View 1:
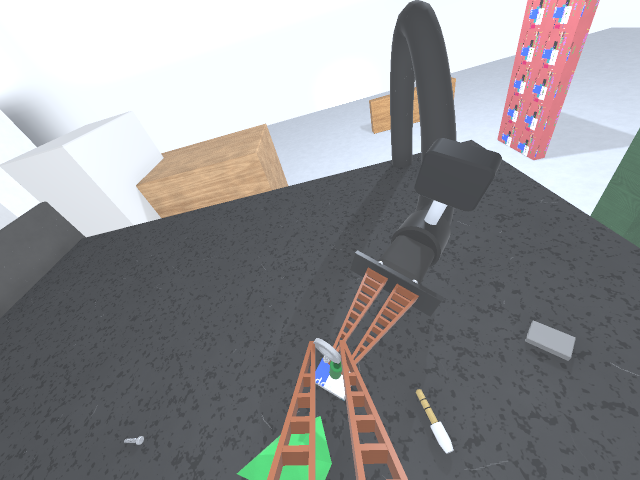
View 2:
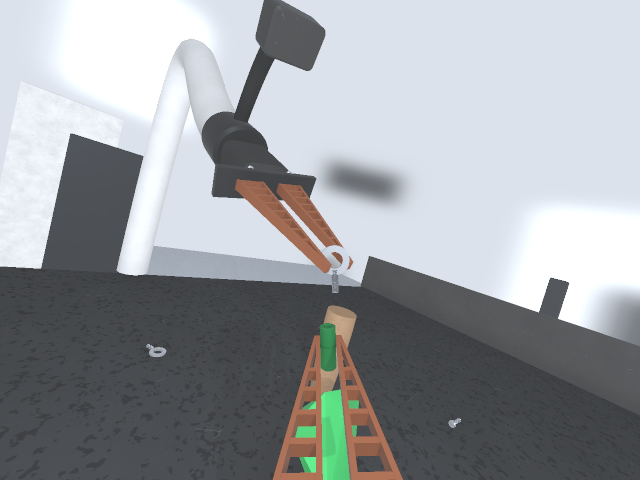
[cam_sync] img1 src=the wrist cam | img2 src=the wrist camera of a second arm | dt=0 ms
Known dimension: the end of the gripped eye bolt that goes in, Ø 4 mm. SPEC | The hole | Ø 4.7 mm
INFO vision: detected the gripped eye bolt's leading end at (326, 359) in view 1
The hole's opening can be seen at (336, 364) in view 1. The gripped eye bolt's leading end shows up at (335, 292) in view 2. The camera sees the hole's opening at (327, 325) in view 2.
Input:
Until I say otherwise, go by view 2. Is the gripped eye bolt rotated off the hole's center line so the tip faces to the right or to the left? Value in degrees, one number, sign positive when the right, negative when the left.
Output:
0.3

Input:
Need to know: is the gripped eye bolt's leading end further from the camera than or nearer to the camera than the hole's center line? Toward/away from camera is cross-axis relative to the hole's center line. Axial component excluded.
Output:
Further

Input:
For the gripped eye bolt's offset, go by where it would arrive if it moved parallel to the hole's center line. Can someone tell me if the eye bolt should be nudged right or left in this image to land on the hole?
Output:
It should be nudged left.

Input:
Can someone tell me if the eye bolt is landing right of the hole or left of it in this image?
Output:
It's landing right of it.
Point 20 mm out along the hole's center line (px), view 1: (338, 356)
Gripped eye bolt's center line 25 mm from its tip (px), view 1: (327, 347)
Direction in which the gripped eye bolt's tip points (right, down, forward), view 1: [0.01, 0.63, 0.77]
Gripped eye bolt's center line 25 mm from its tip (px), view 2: (334, 249)
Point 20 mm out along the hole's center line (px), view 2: (326, 290)
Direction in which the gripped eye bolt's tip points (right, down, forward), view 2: [0.03, 1.00, 0.05]
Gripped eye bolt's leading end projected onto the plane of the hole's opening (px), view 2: (335, 322)
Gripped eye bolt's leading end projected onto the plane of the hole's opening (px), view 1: (326, 366)

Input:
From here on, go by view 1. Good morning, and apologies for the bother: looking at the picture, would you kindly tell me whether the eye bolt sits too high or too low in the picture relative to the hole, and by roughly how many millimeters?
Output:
Too low, by 1.1 mm
